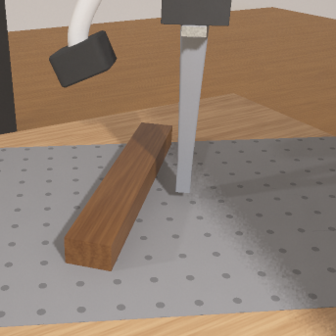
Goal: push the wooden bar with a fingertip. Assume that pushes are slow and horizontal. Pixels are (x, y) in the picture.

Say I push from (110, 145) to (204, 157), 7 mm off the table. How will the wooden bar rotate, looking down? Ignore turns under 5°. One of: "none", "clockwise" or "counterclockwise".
clockwise
